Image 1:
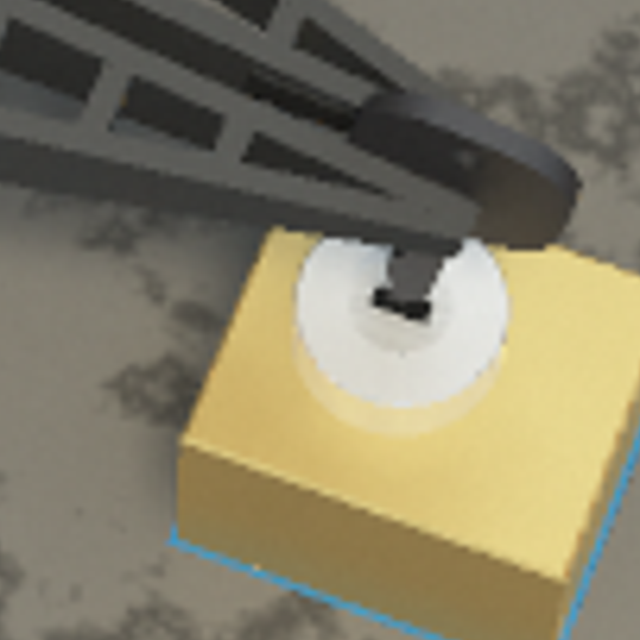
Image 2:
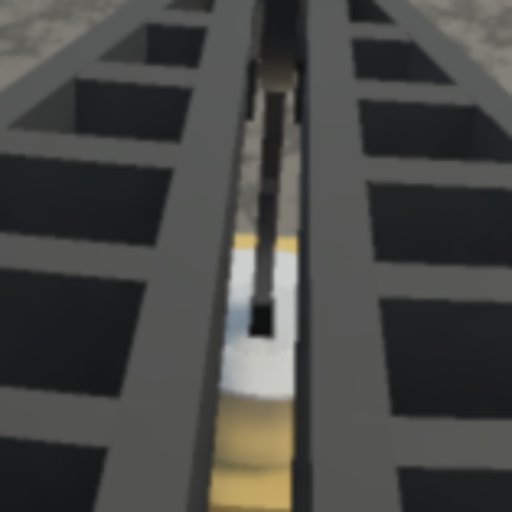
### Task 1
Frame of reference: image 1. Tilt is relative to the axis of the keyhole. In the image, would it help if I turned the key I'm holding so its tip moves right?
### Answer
Yes

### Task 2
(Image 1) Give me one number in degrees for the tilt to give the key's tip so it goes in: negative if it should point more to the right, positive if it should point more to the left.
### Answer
-8°
